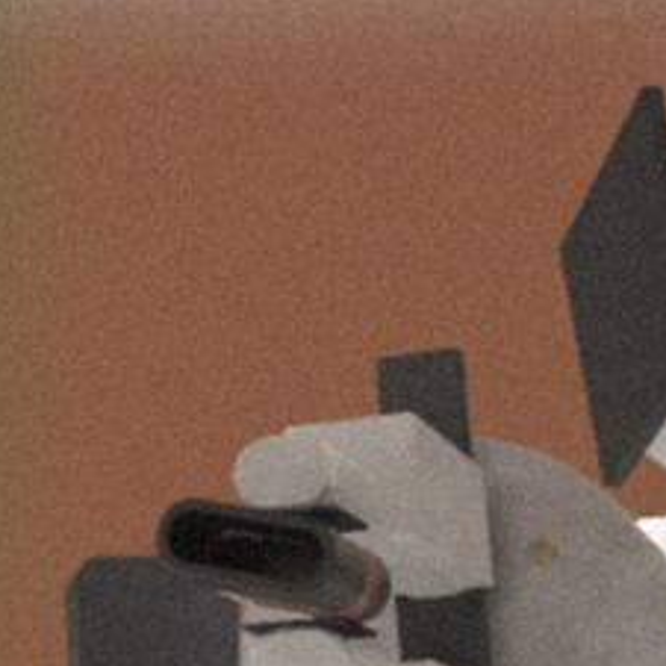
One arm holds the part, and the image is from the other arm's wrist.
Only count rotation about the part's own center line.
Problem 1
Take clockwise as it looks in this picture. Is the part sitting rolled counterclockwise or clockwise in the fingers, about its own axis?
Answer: clockwise
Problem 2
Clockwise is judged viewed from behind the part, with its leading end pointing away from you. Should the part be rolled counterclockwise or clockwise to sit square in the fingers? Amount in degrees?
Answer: clockwise, 16°
